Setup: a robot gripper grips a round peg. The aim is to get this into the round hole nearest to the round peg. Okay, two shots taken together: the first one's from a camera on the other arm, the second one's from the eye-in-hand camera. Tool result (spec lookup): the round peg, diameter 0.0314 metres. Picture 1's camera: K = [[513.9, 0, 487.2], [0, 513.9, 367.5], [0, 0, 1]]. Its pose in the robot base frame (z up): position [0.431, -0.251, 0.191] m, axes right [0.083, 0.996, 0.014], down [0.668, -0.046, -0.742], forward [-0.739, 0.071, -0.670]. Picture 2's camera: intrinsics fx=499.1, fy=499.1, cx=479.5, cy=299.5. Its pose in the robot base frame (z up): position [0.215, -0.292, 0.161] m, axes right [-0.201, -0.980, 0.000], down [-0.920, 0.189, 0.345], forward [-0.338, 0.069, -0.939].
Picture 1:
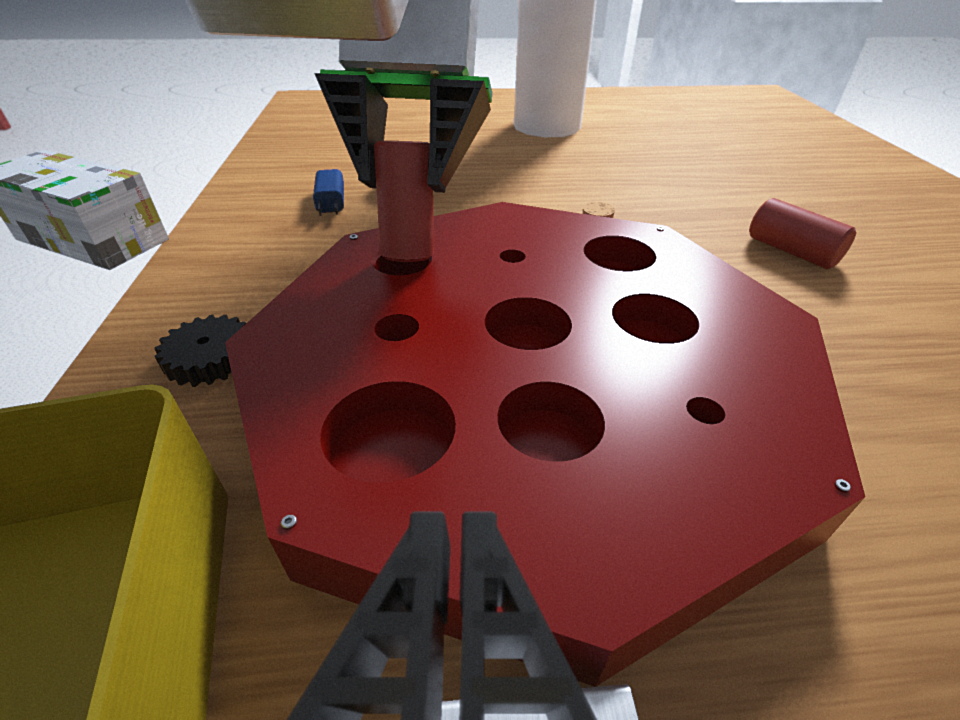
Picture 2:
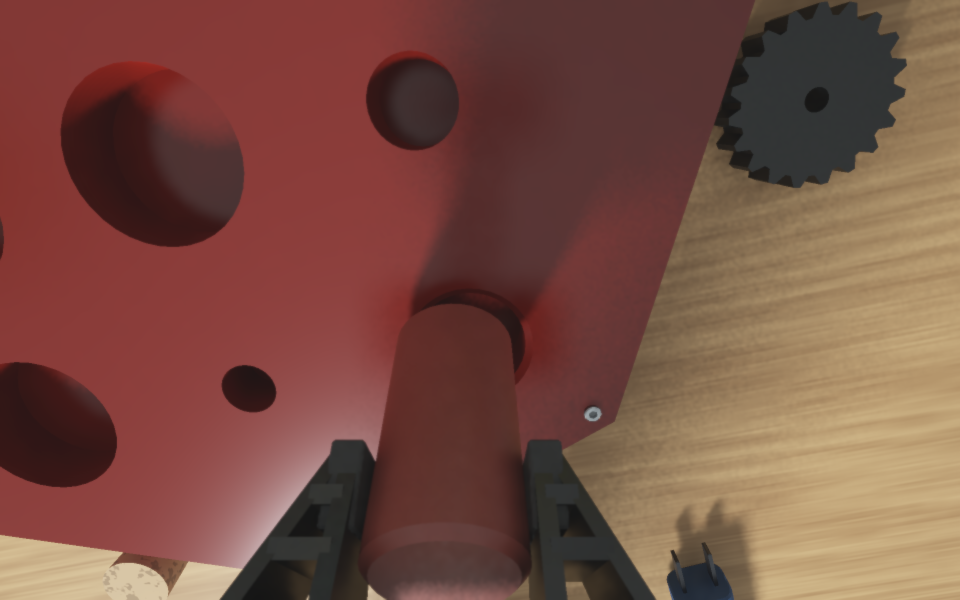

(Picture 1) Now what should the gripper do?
Swing the round peg's tail end 4° left and 16° towards the camera, pivoting on its leading end. Move the round peg 3 mm left and 4 mm away from the camera. Then slide it straight in.

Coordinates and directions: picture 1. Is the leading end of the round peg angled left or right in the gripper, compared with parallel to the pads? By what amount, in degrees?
1° right
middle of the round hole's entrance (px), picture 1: (402, 259)
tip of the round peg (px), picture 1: (407, 256)
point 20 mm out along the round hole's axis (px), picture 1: (398, 228)
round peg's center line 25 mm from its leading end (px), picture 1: (405, 212)
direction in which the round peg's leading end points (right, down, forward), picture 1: [-0.03, 0.90, 0.42]
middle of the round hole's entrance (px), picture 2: (470, 348)
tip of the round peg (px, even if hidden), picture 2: (454, 344)
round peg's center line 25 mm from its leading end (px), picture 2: (451, 415)
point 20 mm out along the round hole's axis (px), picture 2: (468, 383)
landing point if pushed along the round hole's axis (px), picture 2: (455, 338)
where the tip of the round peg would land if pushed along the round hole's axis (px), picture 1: (407, 262)

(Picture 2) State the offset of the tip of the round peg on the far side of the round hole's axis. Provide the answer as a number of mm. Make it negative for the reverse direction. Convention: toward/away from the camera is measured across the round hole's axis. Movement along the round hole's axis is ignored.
-3
